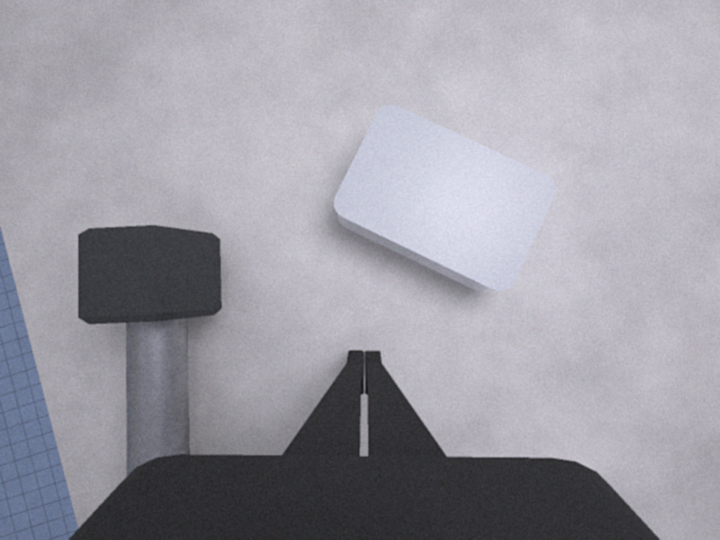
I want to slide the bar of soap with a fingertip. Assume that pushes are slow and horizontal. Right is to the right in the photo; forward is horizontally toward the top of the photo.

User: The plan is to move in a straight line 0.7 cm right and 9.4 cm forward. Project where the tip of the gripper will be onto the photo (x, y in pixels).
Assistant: (377, 175)

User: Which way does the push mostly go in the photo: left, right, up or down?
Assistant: up

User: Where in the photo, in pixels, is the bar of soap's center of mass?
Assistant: (438, 203)

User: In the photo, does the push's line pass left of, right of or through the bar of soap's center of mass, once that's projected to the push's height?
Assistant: Left of it

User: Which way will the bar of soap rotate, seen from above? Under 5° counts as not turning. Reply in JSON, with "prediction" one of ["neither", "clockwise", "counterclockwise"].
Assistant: {"prediction": "clockwise"}

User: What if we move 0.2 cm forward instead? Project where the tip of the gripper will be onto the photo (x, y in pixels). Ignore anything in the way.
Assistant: (364, 353)

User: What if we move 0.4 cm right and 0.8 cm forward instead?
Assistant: (371, 341)

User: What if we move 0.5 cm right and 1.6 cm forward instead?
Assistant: (373, 325)
